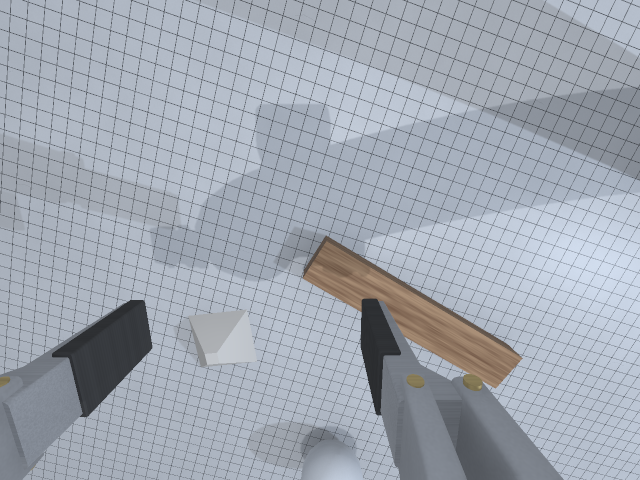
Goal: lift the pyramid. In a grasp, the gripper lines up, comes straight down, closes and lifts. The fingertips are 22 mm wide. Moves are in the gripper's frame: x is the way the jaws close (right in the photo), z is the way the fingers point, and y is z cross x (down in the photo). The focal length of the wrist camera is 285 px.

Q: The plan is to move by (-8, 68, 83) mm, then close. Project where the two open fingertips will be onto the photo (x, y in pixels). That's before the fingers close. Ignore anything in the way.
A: (213, 347) and (334, 346)

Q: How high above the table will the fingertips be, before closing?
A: 17 mm

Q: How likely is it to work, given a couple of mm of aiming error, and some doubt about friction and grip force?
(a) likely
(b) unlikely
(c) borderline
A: b

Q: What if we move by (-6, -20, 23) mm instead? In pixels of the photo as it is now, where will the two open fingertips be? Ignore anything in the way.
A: (157, 266) and (343, 265)

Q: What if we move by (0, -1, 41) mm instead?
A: (189, 287) and (351, 286)

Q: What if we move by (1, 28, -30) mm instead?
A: (116, 432) and (371, 431)

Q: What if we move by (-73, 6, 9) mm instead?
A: (15, 326) and (210, 324)

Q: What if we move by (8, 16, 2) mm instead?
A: (174, 353) and (376, 351)

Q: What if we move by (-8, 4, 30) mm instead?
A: (167, 302) and (338, 301)

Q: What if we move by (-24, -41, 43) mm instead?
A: (142, 220) and (311, 219)
